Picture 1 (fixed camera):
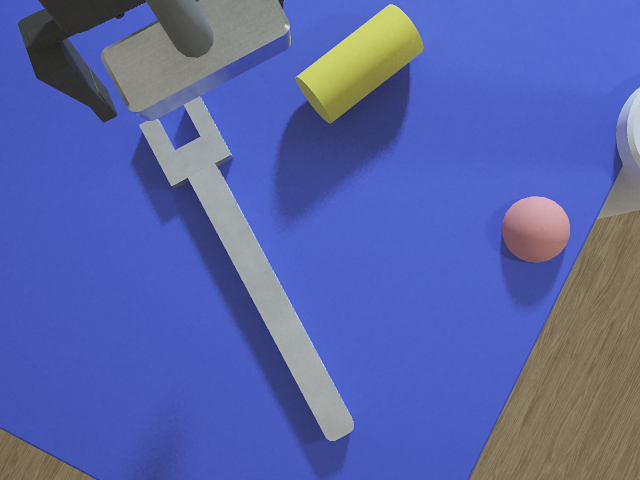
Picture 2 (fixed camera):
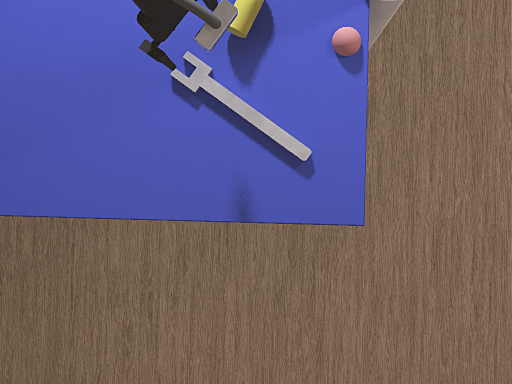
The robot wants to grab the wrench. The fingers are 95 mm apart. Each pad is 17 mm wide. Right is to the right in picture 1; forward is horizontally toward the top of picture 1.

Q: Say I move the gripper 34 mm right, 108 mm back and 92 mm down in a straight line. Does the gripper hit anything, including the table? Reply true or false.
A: false
